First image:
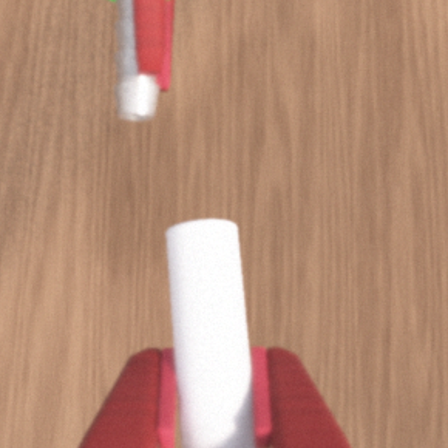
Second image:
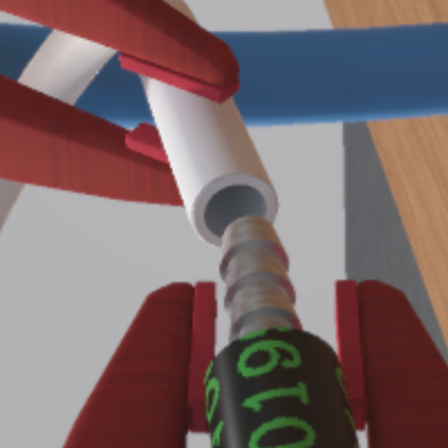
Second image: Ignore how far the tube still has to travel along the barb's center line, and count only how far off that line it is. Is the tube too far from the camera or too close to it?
Too far from the camera, by 10 mm.

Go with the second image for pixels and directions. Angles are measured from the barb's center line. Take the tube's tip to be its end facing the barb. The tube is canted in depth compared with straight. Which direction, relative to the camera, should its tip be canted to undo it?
Away from the camera

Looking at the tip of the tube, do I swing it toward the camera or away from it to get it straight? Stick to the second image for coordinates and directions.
Away

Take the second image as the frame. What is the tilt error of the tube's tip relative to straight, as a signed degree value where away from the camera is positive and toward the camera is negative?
-4°

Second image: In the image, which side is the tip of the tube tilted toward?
Right
